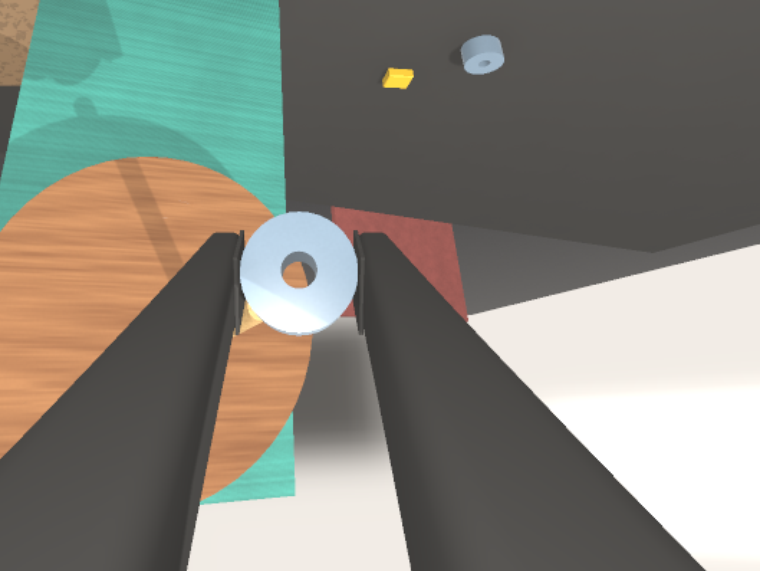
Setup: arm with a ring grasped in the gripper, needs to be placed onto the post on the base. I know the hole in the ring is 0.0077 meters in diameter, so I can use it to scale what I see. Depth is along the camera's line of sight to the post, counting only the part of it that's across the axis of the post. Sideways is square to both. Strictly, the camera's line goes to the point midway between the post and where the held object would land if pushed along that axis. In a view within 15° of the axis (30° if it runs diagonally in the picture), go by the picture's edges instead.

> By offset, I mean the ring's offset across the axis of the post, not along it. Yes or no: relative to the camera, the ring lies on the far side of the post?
Yes
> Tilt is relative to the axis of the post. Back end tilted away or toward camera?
toward
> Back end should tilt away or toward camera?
away
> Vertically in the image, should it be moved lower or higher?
Lower
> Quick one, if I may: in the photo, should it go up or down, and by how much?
Down, 1.1 mm
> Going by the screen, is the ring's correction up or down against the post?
The correction is down on the screen.
